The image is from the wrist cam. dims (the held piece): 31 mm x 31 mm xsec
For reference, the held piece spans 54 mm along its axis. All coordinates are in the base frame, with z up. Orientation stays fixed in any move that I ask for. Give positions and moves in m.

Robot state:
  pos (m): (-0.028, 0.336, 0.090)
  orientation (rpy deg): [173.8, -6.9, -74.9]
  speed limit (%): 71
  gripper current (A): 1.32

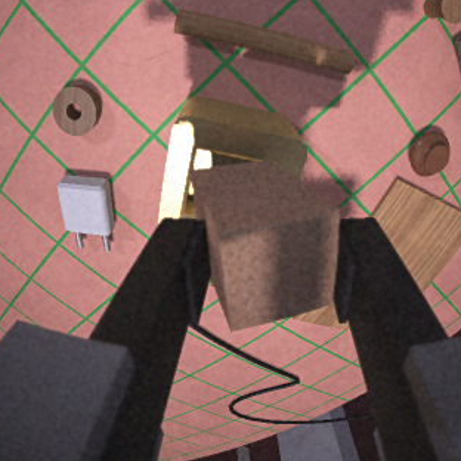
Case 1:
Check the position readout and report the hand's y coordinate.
0.336 m
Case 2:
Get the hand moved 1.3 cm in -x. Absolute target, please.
(-0.041, 0.336, 0.090)
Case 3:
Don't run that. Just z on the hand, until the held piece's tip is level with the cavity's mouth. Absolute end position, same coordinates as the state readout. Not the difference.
(-0.028, 0.336, 0.075)
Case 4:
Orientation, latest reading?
[173.8, -6.9, -74.9]
